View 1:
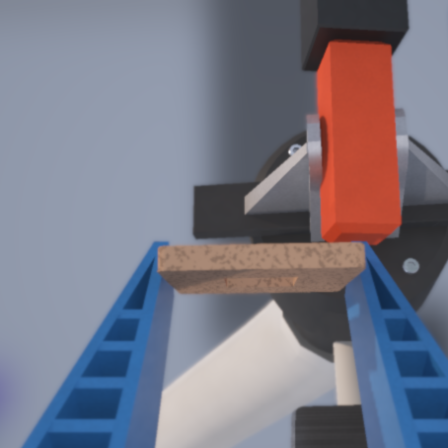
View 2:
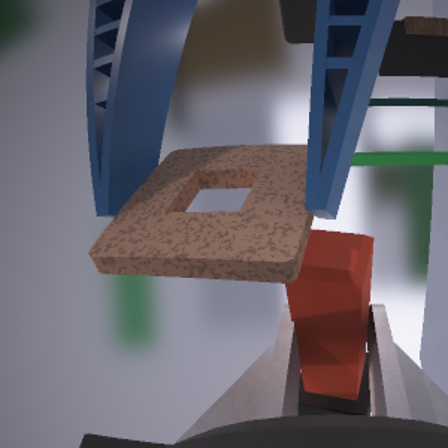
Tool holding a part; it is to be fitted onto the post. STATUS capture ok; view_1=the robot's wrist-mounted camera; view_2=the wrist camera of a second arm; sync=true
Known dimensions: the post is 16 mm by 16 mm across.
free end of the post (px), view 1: [359, 239]
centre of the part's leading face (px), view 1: [259, 260]
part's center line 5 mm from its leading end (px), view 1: [260, 281]
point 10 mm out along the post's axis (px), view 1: [361, 278]
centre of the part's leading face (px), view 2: [219, 208]
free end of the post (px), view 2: [330, 248]
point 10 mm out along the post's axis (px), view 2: [329, 207]
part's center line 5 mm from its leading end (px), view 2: [215, 189]
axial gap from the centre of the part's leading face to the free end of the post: 6.5 mm
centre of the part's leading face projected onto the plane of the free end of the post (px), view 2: [225, 231]
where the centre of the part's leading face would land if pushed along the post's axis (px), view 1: [259, 234]
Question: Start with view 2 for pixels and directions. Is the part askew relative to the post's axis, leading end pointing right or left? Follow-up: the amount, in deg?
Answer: 0°
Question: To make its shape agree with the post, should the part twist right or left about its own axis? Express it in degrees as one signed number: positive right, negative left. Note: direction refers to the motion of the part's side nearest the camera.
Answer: -6
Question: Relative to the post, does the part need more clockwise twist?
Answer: Yes.
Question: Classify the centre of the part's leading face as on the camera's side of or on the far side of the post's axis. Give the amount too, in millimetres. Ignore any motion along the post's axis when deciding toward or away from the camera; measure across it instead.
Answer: far side, 12.8 mm
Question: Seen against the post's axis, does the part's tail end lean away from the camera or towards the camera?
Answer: towards
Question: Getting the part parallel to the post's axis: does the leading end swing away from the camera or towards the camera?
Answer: towards
